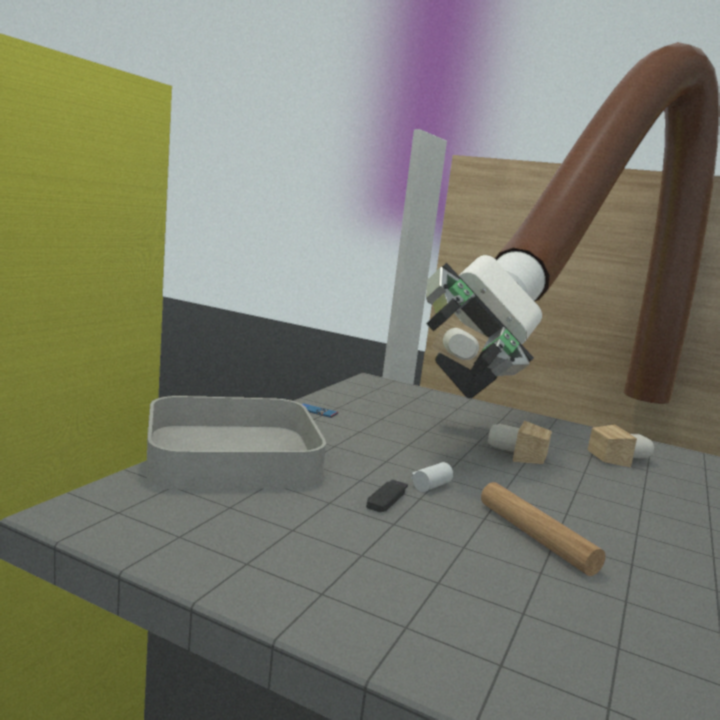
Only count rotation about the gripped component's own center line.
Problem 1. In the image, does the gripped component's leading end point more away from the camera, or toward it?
toward
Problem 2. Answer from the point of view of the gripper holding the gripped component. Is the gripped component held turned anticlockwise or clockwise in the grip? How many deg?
19° clockwise
